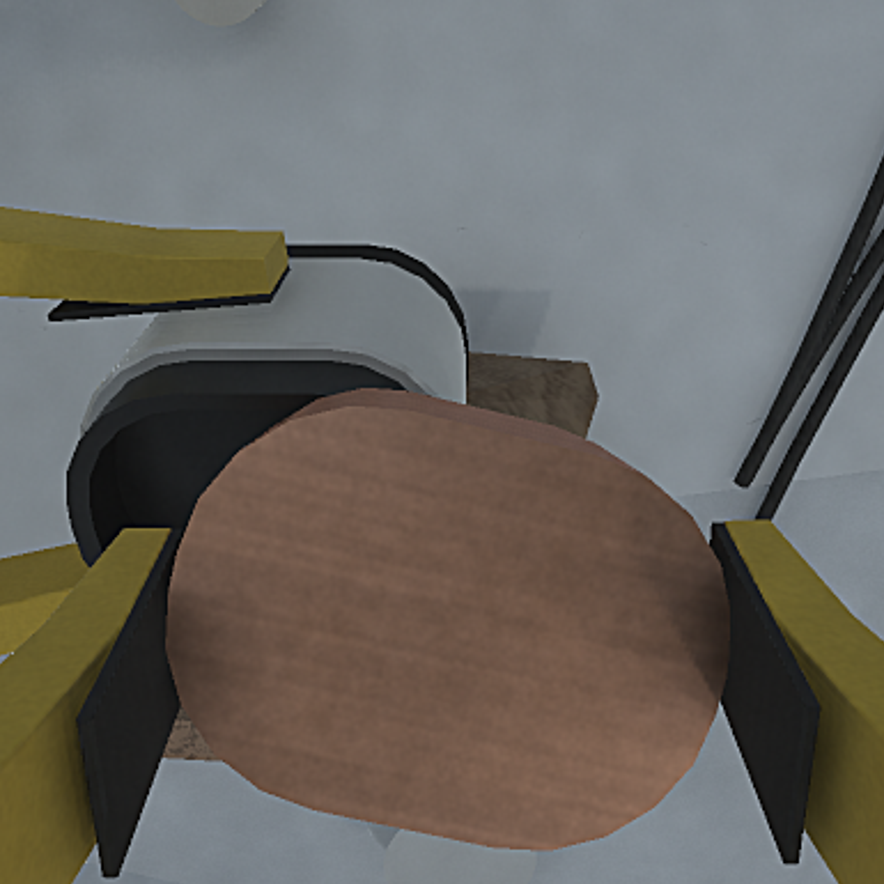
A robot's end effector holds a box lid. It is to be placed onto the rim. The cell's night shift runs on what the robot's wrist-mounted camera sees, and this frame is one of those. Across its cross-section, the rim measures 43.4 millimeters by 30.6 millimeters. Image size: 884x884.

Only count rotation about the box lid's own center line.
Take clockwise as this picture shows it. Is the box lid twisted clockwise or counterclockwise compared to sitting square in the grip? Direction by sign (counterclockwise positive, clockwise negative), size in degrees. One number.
-14
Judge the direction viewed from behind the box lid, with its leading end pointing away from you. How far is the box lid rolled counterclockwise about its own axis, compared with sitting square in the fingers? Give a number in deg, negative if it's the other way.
-14
